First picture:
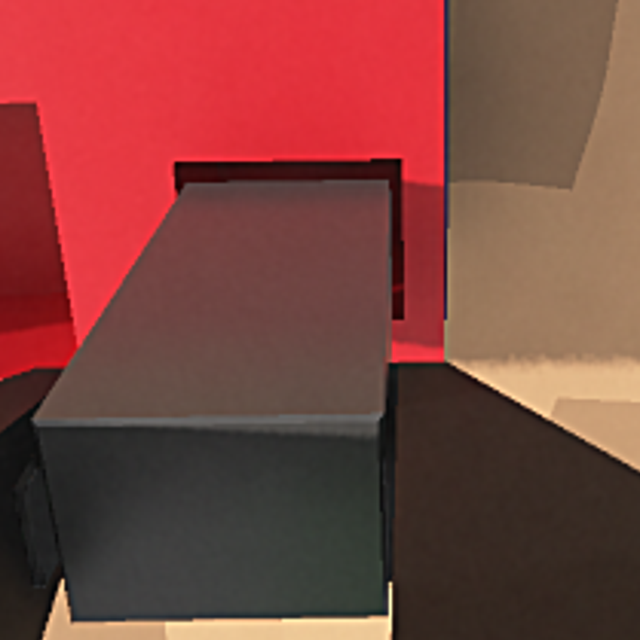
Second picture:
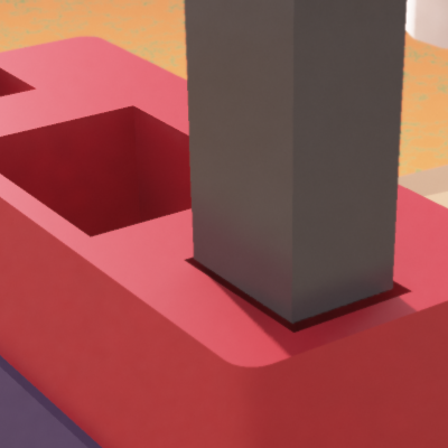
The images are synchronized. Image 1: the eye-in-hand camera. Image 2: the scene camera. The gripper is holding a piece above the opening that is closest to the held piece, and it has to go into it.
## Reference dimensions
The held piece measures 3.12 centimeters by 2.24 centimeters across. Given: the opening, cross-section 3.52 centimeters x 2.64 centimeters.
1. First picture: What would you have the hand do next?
It's lined up and straight, so guide it straight in.
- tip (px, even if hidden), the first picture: (292, 250)
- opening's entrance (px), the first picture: (292, 243)
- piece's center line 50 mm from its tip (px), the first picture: (258, 379)
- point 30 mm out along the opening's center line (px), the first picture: (273, 311)
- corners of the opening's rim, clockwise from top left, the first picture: (172, 162), (402, 158), (404, 319), (190, 322)
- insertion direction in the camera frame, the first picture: [-0.01, -0.47, 0.88]
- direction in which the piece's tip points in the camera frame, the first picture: [-0.01, -0.47, 0.88]
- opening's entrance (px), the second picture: (295, 275)
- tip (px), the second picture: (291, 275)
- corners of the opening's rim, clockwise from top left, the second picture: (183, 259), (296, 225), (412, 291), (293, 332)
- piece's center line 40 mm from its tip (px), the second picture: (292, 60)
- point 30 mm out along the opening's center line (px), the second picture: (296, 117)
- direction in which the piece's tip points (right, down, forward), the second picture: [0.00, 0.84, 0.54]
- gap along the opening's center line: 0 mm
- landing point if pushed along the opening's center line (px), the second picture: (291, 276)
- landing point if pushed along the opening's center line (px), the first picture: (292, 249)
